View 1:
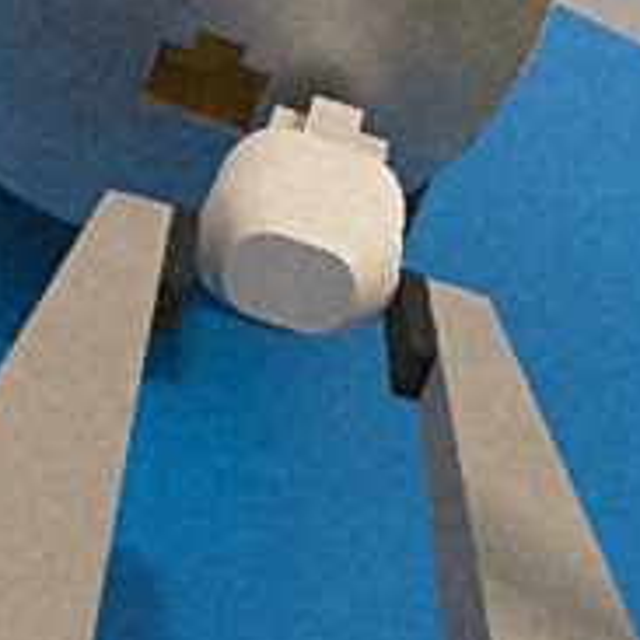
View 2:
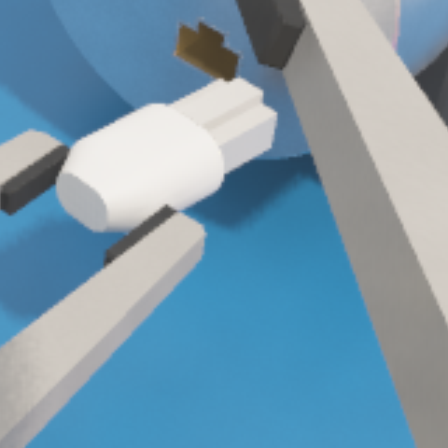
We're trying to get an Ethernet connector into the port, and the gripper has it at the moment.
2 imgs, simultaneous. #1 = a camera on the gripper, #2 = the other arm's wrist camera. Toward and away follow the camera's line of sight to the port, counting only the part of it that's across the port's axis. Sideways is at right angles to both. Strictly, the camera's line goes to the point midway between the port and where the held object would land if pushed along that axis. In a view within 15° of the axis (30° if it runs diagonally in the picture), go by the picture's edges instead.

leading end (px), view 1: (322,152)
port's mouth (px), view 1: (205,86)
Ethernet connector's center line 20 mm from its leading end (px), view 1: (306,215)
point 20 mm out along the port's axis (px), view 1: (193,153)
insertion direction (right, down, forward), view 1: [0.01, -0.47, 0.88]
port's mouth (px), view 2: (206,55)
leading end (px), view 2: (246,112)
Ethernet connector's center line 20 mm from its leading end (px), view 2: (160,158)
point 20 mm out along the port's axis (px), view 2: (131,107)
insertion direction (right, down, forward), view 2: [0.70, -0.38, 0.60]
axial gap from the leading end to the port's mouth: 6.9 mm
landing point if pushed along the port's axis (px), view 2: (271,93)
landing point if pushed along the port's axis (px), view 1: (321,129)

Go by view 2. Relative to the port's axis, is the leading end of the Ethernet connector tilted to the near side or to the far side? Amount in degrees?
1° to the near side

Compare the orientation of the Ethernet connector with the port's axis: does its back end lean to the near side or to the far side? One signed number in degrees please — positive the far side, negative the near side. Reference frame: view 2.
1

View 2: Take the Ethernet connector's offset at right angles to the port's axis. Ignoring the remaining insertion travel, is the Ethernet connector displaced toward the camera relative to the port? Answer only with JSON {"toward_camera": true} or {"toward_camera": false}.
{"toward_camera": true}

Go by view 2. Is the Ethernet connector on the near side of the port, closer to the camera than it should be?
Yes

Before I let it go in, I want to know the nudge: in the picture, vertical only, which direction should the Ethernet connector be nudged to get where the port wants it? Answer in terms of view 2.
Up

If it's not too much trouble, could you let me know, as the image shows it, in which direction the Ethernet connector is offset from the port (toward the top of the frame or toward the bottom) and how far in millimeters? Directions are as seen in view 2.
Toward the bottom of the frame, 11.1 mm

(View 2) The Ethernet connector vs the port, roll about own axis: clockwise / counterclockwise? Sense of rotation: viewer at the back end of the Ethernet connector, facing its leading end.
counterclockwise

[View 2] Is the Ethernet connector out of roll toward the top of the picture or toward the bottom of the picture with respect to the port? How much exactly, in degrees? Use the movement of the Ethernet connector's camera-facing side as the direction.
3° up

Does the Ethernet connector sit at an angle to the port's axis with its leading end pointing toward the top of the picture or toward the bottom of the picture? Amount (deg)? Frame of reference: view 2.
6° down

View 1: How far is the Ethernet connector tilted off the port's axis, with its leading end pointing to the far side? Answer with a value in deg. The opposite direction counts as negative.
4

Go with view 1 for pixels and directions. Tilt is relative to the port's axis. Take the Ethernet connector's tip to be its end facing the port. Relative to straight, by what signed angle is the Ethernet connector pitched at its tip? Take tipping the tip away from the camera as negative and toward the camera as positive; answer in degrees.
-4°
